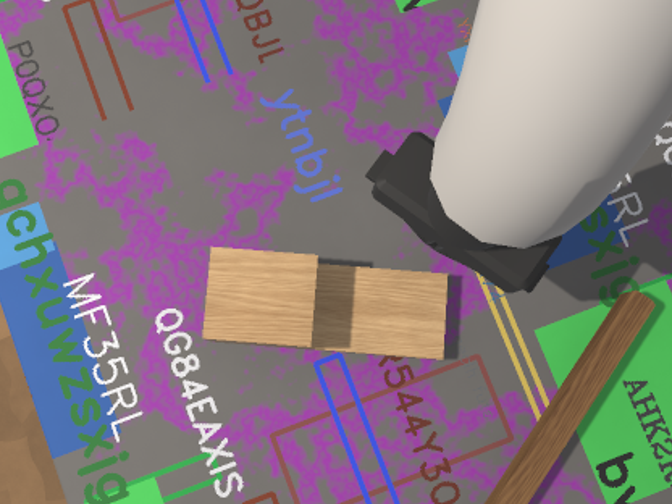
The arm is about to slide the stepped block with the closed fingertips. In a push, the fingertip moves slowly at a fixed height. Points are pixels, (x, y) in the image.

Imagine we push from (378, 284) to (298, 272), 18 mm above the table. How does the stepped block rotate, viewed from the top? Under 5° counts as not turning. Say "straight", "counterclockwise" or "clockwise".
counterclockwise
